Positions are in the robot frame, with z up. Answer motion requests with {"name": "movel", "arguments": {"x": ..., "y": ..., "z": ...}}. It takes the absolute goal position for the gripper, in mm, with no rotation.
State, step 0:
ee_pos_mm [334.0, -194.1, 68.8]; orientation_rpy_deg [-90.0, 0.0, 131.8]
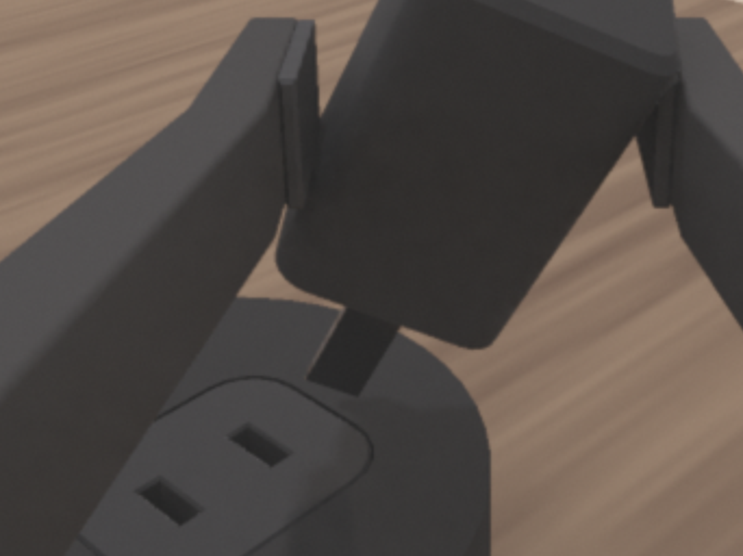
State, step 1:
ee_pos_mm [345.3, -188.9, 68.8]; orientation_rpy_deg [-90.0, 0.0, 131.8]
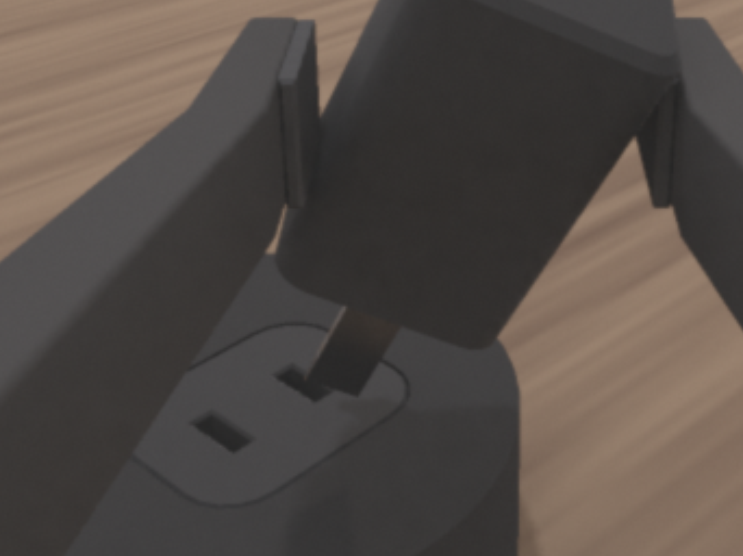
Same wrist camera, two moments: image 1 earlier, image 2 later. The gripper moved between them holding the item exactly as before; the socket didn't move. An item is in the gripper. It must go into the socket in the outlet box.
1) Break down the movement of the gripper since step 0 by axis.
[11.3, 5.2, 0.0]
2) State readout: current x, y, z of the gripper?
[345.3, -188.9, 68.8]
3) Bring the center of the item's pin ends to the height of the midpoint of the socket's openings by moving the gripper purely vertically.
{"name": "movel", "arguments": {"x": 345.3, "y": -188.9, "z": 57.4}}
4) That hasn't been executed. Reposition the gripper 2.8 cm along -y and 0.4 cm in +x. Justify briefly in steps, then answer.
Now at [345.3, -188.9, 68.8]
Move by [4.0, -28.0, 0.0]
x: 345.3 + 4.0 = 349.3
y: -188.9 - 28.0 = -216.9
z: 68.8 + 0.0 = 68.8
So: {"name": "movel", "arguments": {"x": 349.3, "y": -216.9, "z": 68.8}}
